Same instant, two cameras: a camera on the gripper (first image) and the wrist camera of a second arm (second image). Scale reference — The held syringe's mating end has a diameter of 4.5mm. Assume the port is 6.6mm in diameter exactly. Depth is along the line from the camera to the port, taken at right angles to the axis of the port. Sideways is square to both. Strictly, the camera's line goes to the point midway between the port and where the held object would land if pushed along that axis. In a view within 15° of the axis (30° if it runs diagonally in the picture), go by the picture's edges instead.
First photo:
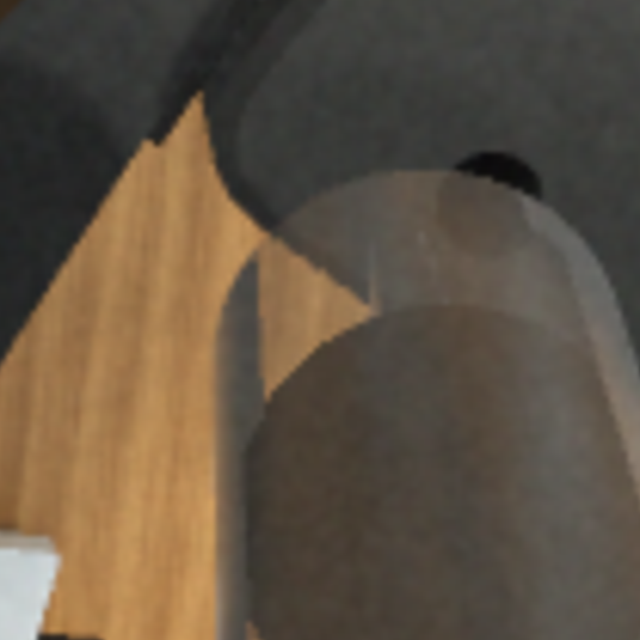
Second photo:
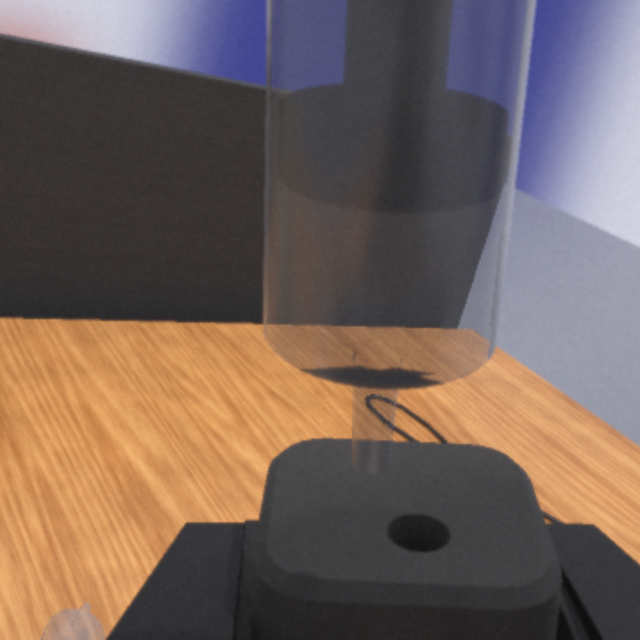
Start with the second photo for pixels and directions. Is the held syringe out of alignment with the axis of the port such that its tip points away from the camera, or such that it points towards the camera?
Away
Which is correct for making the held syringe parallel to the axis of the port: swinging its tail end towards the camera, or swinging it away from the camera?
Away
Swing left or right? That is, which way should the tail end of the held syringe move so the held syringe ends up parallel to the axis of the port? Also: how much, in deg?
Left, 1°
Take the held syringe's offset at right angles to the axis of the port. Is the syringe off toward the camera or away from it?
toward
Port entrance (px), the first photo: [490, 205]
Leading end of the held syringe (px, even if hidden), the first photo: [400, 254]
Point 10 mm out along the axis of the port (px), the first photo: [516, 256]
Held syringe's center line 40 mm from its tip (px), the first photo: [462, 607]
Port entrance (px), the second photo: [418, 532]
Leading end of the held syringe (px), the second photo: [370, 461]
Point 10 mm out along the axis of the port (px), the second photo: [424, 446]
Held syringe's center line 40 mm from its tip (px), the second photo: [396, 49]
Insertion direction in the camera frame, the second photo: [-0.03, 0.97, 0.25]
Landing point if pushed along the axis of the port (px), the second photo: [366, 552]
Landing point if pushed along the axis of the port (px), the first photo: [380, 202]
